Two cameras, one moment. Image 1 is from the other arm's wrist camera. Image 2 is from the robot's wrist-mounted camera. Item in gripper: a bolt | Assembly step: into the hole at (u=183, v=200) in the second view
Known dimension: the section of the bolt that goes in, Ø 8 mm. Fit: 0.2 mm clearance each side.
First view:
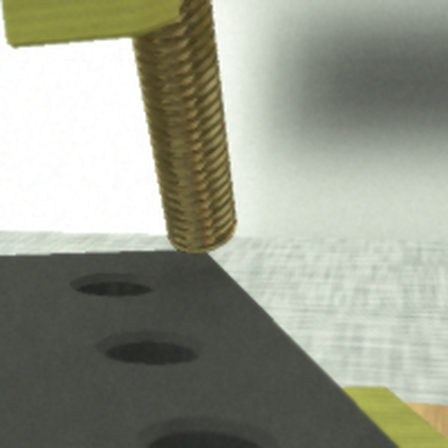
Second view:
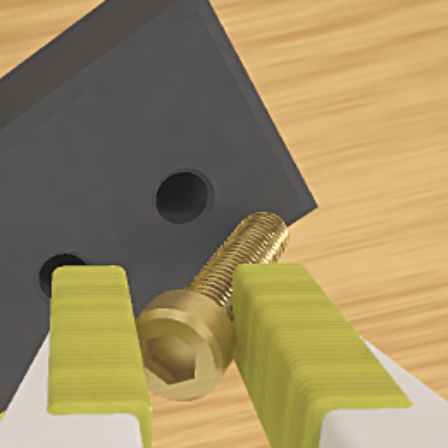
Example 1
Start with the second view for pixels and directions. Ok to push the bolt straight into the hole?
No. Swing the bolt's back end 33 deg to the right, pivoting on its leading end. Shift the bolt 12.2 mm to the left and 4.8 mm toward the top of the picture. Then slide it straight in.
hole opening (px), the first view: (115, 284)
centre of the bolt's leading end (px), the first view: (202, 230)
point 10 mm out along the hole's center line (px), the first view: (118, 188)
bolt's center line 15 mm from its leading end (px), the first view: (185, 119)
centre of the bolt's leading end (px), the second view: (264, 234)
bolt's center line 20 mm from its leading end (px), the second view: (224, 287)
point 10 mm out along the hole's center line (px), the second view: (199, 222)
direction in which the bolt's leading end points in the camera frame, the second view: [0.43, -0.48, 0.76]
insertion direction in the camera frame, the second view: [-0.13, -0.50, 0.85]
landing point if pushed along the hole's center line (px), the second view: (256, 226)
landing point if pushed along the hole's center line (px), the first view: (199, 264)
